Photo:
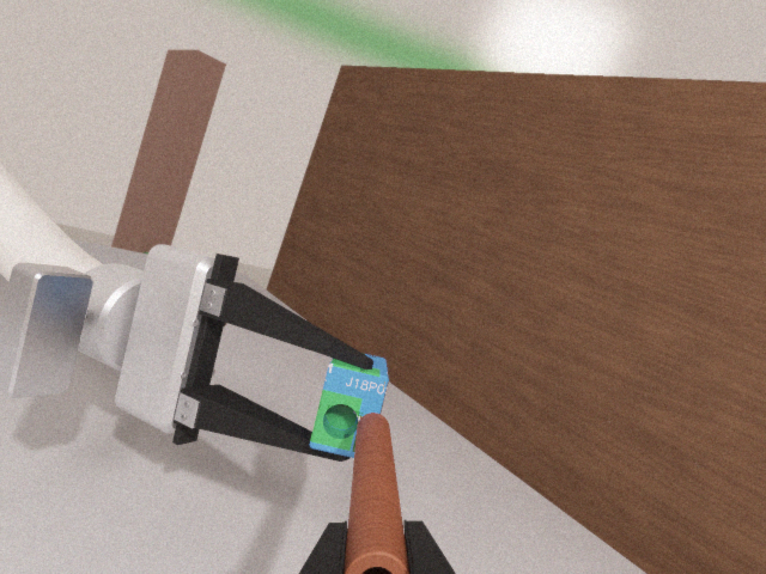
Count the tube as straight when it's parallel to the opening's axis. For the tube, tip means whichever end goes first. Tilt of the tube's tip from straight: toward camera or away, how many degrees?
Away, 2°
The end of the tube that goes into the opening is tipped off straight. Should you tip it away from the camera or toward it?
toward
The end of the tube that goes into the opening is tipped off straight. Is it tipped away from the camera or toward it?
away
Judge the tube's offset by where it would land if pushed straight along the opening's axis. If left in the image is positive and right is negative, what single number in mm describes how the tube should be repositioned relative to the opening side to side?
+17.0 mm
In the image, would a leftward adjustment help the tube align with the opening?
Yes
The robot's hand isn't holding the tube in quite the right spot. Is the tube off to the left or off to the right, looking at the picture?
It's off to the right.
